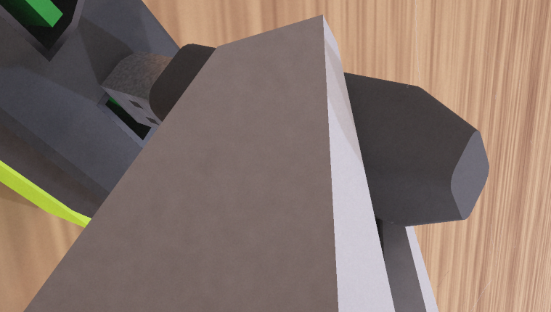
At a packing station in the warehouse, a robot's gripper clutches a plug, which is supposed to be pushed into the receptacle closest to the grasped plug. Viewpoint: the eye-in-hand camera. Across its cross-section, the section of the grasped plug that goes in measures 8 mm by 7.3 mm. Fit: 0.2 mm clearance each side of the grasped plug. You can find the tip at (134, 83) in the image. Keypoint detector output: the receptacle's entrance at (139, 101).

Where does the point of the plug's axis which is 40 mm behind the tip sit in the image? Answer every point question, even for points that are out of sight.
(385, 152)
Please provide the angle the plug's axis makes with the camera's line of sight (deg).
37°
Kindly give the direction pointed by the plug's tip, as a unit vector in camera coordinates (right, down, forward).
[-0.77, -0.25, 0.58]
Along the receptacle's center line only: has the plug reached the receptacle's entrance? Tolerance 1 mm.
yes
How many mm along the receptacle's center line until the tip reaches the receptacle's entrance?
0 mm
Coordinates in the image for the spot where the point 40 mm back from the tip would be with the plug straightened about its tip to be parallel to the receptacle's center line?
(398, 129)
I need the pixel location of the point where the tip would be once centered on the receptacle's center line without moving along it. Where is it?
(141, 101)
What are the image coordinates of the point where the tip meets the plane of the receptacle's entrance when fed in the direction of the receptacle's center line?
(132, 83)
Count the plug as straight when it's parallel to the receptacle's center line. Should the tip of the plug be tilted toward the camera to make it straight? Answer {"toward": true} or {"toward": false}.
{"toward": true}
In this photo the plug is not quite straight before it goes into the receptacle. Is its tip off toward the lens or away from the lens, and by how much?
Away from the lens, 2°
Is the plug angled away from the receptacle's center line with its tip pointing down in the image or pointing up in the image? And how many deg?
up, 4°
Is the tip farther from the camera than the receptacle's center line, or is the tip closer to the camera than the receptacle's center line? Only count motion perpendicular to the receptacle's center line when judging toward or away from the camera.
closer
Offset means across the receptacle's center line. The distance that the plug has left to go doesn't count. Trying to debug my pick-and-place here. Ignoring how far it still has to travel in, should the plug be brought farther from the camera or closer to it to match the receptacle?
Farther
